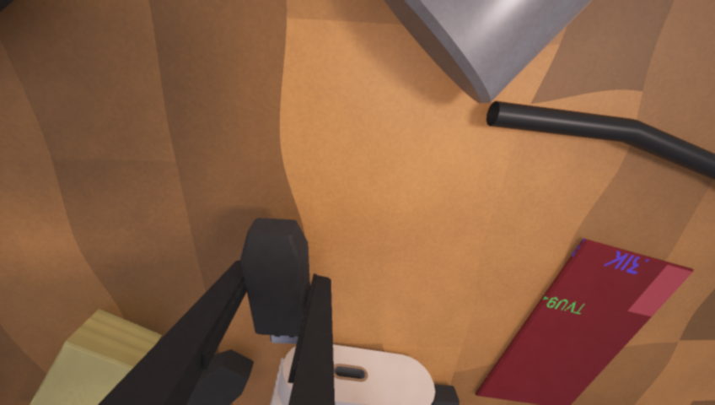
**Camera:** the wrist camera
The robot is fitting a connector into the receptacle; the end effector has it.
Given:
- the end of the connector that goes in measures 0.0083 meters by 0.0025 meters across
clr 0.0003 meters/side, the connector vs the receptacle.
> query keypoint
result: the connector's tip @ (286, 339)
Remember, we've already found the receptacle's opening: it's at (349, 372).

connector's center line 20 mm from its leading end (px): (279, 283)
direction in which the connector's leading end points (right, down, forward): [-0.06, 0.86, 0.51]
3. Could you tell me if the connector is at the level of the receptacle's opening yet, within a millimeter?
no
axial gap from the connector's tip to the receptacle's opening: 7 mm
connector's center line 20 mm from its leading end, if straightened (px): (301, 279)
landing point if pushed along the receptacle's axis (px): (281, 358)
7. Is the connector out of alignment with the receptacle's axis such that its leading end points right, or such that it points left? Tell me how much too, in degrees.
11.6° right
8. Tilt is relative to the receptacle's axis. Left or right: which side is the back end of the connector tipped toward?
Left
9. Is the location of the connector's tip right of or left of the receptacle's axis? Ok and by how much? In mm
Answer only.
19 mm left
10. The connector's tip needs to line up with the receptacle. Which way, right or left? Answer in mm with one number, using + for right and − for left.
19
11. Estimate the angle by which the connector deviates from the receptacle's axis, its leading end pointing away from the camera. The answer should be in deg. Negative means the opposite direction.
8.9
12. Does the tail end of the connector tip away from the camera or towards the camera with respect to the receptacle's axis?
towards
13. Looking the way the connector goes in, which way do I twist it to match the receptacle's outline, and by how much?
Counterclockwise, 3.7°
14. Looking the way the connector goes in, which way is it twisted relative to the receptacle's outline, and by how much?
Clockwise, 3.7°
